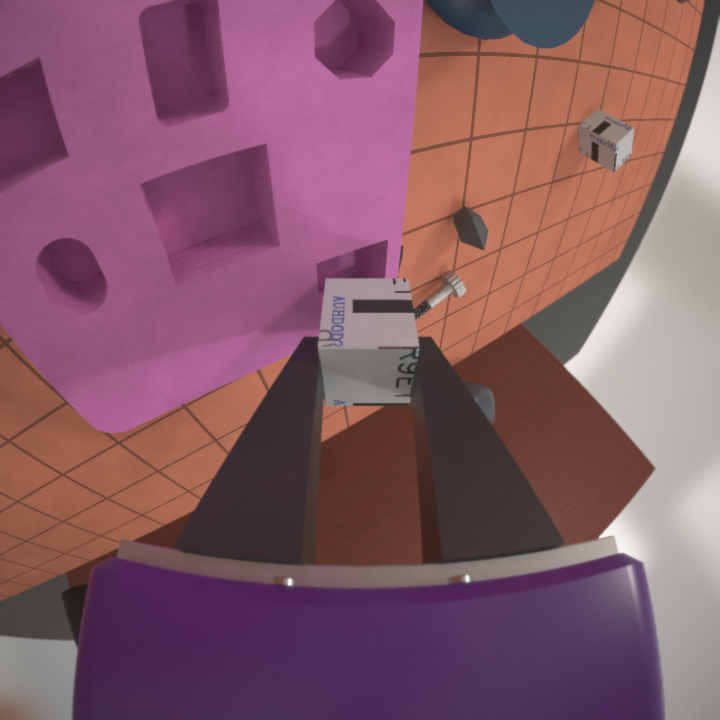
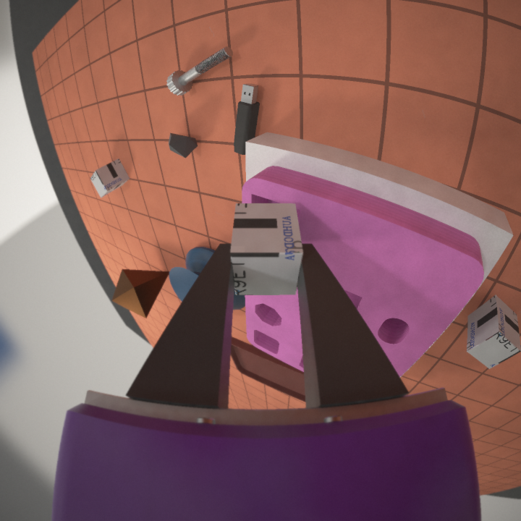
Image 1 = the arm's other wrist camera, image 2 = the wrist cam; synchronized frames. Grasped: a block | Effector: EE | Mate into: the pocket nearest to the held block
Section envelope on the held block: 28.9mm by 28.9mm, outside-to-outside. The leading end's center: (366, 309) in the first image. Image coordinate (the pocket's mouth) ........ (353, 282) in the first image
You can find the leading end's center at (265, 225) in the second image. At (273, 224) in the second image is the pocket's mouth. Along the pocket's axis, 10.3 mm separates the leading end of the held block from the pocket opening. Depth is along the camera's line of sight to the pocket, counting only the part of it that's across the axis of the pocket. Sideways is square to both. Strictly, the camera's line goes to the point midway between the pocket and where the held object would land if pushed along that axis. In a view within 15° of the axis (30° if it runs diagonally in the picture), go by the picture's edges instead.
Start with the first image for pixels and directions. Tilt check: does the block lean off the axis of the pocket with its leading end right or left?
right
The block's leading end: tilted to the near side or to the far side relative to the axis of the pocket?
far side
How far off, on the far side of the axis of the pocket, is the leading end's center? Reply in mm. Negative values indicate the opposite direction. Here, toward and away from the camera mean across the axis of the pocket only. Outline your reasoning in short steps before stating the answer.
The first image: leading end at (366, 309), pocket at (353, 282)
The second image: leading end at (265, 225), pocket at (273, 224)
Let g be the gap along the axis, d the offset away from the first image's camera, and s the offset to the right in the first image
s ≈ -3.1 mm
In the first image it looks 10.8 mm out along the axis: 0.76 g + 0.65 d + 0.01 s = 10.8
In the second image it looks 3.6 mm out along the axis: 0.69 g - 0.33 d + 0.65 s = 3.6
Solving: g = 10.3 mm, d = 4.6 mm
=> 4.6
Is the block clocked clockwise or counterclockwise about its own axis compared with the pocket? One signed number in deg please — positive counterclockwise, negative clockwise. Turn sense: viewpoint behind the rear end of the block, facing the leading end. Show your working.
Across its leading end, its midline runs from (329, 309) to (403, 309)
Matched to the pocket, that would run from (329, 309) to (403, 309)
So it's rolled about 0°
=> 0
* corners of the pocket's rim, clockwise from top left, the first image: (316, 263), (388, 239), (383, 297), (321, 323)
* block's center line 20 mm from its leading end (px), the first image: (367, 347)
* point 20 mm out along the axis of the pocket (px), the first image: (382, 314)
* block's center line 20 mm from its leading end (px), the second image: (265, 252)
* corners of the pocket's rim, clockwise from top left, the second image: (251, 193), (300, 209), (294, 253), (251, 236)
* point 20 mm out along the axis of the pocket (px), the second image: (254, 243)
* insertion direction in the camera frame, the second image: [0.52, -0.58, 0.63]
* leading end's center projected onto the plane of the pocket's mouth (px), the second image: (274, 216)
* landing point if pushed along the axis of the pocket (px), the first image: (352, 293)
